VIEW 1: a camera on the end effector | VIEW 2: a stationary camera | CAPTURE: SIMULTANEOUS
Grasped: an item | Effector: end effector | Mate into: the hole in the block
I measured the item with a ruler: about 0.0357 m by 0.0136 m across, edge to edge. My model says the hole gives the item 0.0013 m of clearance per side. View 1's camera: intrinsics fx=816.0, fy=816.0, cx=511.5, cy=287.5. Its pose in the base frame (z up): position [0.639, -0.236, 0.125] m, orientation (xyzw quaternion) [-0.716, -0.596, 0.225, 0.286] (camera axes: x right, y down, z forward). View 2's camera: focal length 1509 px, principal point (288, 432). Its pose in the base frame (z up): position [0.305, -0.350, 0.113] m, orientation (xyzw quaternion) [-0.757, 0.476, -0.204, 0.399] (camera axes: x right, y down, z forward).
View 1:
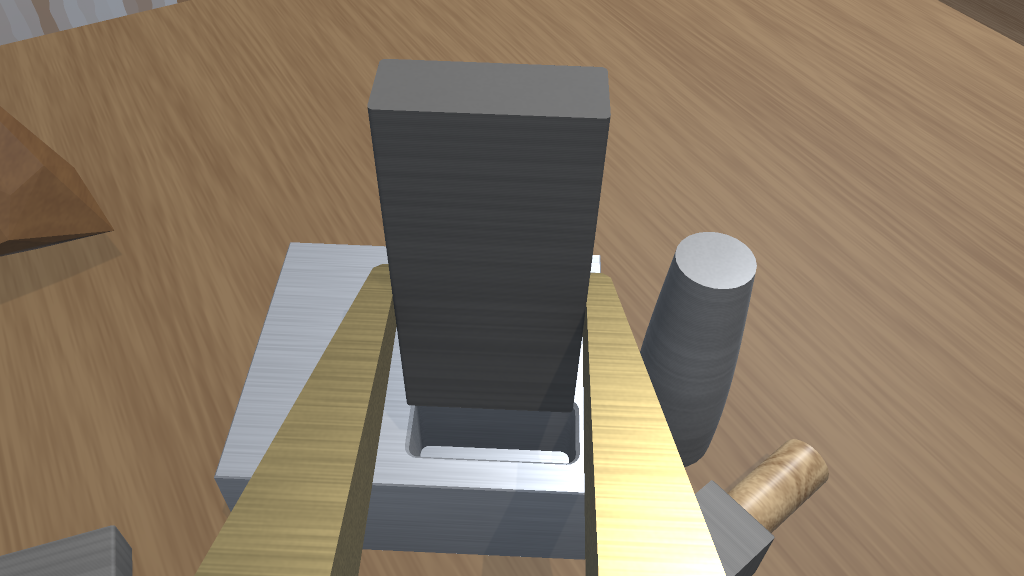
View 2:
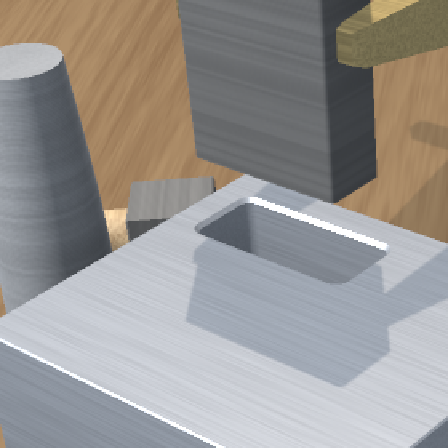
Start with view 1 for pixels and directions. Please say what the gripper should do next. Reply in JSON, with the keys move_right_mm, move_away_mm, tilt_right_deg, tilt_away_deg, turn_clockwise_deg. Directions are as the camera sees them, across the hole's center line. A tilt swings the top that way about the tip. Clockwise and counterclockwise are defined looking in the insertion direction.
{"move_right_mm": 0.6, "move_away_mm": -0.7, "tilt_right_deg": 0, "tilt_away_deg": 0, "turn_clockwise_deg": 0}

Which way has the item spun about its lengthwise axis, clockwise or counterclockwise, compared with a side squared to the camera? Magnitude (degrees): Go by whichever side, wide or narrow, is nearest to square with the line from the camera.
3° clockwise
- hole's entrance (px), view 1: (493, 427)
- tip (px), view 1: (491, 383)
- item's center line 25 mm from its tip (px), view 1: (491, 307)
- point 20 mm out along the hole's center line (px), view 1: (493, 376)
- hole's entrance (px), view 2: (290, 238)
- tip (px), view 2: (284, 165)
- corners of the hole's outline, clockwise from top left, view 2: (194, 228), (247, 197), (391, 248), (338, 284)
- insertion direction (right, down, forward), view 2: [0.07, 0.80, 0.60]
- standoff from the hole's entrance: 16.5 mm
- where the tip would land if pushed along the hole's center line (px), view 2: (290, 240)
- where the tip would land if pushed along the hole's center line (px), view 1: (491, 425)

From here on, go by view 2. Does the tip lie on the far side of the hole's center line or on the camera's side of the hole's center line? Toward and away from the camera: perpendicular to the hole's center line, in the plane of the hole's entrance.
camera's side

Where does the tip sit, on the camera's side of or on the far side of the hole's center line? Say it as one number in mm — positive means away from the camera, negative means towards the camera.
-0.9
